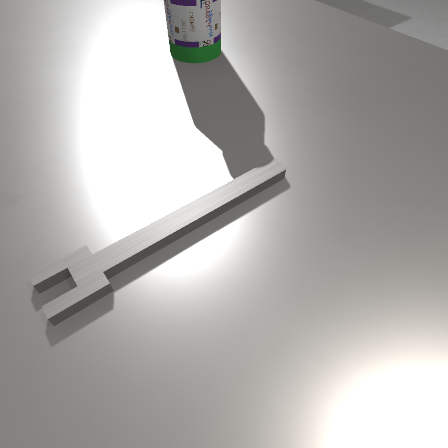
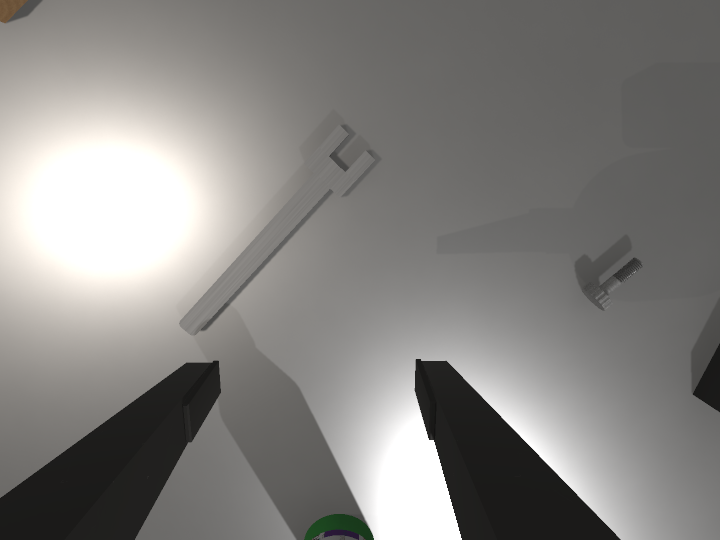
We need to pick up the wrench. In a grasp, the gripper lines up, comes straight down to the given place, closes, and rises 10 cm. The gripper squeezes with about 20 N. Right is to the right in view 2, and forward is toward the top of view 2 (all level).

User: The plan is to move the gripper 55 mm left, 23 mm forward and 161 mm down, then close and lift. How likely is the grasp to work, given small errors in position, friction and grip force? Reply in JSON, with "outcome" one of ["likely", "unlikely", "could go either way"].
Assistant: {"outcome": "unlikely"}

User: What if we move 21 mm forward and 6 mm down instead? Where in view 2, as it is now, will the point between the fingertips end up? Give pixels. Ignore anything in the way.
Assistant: (318, 300)

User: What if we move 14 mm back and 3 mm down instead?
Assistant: (319, 413)

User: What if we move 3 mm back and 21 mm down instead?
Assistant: (322, 357)

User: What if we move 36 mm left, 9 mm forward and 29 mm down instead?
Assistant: (220, 315)
